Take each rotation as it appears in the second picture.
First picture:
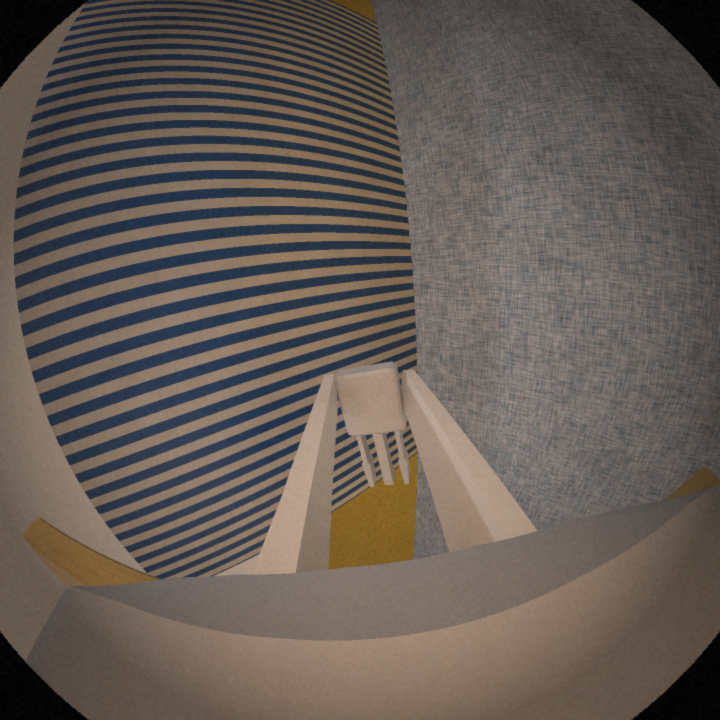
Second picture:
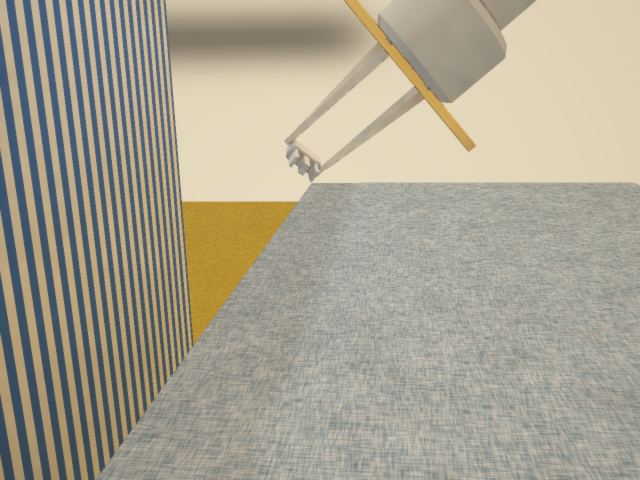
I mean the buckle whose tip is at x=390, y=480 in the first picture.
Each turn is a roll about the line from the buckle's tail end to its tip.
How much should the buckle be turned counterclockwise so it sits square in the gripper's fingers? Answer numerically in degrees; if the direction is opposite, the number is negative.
-12.3
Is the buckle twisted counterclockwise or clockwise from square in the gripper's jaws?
counterclockwise
